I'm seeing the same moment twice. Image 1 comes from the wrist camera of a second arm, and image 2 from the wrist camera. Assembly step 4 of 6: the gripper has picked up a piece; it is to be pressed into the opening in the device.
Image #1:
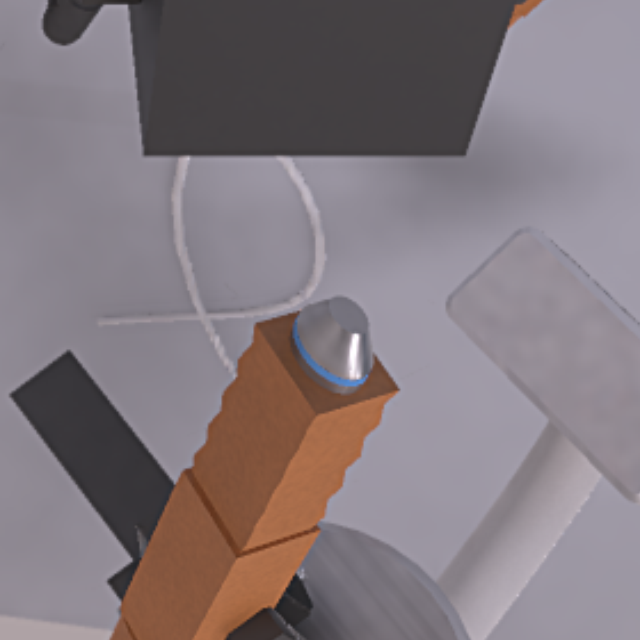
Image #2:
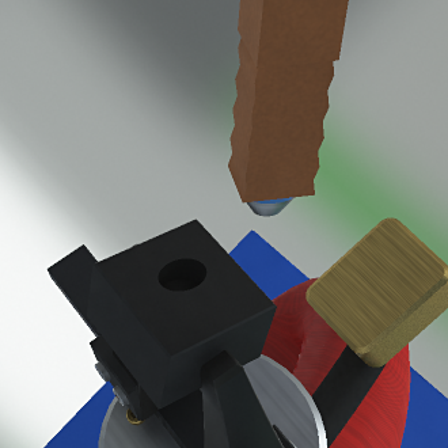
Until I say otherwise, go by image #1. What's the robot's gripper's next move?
Tilt the piece's back end 8.3° right, pivoting on its tip. Twist it 24.6° counterclockwise, as seen from its back end. Shift the piece 12.0 mm left and 0.7 mm away from the camera. Then slide it straight in.
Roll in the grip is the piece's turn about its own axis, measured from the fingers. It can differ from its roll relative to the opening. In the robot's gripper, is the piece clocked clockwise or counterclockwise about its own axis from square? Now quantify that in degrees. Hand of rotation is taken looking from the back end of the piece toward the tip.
counterclockwise, 7.5°
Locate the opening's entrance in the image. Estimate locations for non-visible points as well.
(262, 64)
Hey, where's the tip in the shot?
(348, 314)
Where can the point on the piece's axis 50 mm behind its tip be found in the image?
(201, 594)
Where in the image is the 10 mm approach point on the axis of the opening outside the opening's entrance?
(244, 155)
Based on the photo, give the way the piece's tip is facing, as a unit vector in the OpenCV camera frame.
[0.15, -0.58, -0.80]
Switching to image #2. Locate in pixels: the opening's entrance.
(182, 274)
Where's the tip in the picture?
(266, 209)
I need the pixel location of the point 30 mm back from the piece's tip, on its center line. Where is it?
(286, 47)
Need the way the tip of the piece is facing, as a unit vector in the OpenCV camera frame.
[0.02, 0.75, 0.66]
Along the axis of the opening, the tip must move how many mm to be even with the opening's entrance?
25.9 mm
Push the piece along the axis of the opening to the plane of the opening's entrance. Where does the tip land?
(237, 308)
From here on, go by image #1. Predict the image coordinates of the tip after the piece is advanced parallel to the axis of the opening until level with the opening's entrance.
(411, 99)
